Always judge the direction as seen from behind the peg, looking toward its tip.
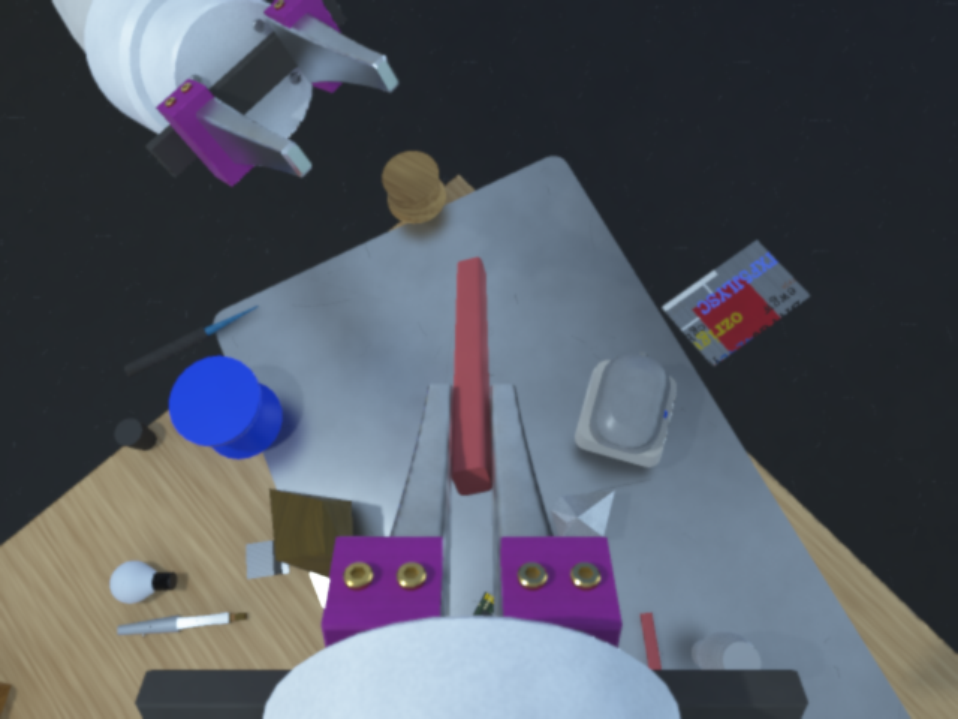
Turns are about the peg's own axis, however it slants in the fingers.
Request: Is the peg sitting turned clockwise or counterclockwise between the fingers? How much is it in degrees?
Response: Counterclockwise, 16°
